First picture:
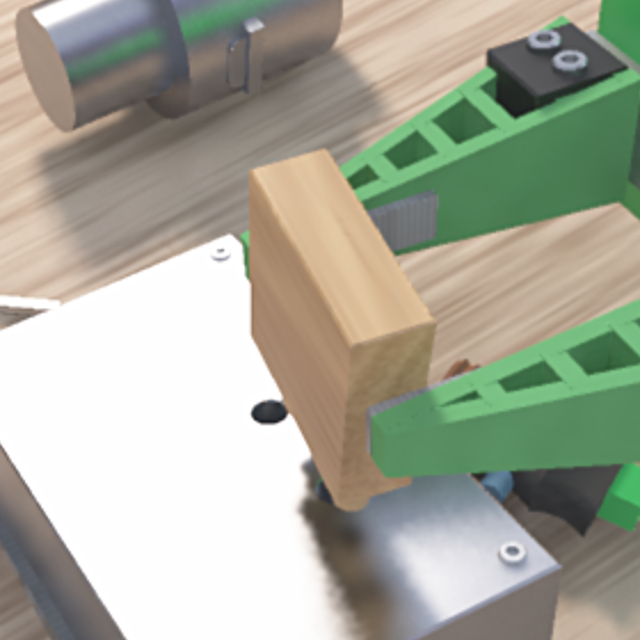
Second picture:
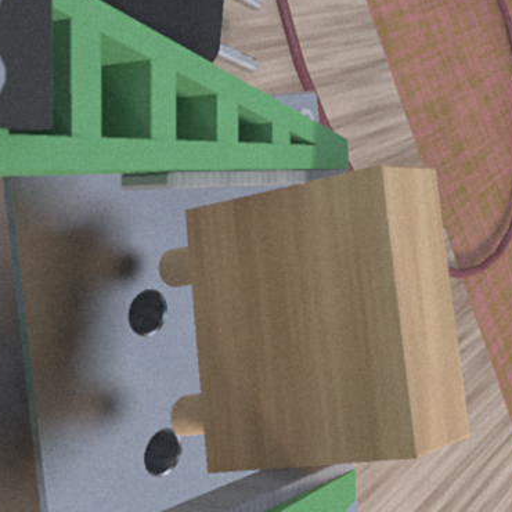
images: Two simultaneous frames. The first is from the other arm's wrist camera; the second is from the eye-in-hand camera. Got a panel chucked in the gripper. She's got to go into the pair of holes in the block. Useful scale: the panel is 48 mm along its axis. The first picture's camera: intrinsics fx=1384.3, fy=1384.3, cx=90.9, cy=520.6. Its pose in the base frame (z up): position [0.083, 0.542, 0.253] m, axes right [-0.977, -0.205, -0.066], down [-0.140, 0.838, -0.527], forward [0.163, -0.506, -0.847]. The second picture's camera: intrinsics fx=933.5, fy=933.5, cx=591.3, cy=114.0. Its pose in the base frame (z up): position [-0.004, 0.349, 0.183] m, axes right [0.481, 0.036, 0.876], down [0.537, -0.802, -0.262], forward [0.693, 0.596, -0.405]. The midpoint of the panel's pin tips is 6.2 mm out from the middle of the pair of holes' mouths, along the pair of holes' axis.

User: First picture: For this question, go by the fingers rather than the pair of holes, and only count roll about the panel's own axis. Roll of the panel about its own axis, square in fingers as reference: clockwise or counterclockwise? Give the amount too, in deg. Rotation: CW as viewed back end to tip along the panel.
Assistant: 2.1° clockwise

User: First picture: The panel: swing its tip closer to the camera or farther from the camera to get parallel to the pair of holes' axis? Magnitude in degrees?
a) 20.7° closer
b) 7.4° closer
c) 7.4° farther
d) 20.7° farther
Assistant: b

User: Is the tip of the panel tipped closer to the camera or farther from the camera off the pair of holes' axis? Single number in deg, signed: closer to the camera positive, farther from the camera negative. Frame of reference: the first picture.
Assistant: -7.4

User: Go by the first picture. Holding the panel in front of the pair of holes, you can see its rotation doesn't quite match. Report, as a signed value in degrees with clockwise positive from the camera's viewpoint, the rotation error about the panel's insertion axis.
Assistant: +9.0 degrees

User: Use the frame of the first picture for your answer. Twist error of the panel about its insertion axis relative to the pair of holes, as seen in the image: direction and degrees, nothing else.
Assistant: clockwise 9.0°

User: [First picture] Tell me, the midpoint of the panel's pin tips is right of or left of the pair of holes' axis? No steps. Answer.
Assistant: Right

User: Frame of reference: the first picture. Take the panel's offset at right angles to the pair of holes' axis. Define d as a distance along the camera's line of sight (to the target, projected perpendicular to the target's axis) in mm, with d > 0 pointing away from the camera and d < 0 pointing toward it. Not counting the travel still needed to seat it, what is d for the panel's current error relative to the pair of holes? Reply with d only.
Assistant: -6.0

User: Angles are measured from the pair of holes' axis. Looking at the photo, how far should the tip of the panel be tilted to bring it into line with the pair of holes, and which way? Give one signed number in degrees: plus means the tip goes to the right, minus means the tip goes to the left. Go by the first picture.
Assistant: 3.8°

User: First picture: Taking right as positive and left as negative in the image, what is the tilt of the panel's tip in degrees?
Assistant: -3.8°
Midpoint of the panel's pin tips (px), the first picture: (324, 447)
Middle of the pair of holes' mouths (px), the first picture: (302, 449)
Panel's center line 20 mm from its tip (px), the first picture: (329, 369)
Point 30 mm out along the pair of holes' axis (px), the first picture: (294, 317)
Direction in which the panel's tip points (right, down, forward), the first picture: [0.10, 0.57, 0.82]
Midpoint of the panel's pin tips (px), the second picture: (178, 341)
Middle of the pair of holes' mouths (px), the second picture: (155, 382)
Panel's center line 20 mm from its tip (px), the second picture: (274, 326)
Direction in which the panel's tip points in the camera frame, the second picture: [-0.89, 0.21, 0.40]
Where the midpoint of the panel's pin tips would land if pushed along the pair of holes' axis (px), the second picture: (149, 339)
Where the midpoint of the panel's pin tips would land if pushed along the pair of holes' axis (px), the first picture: (325, 472)
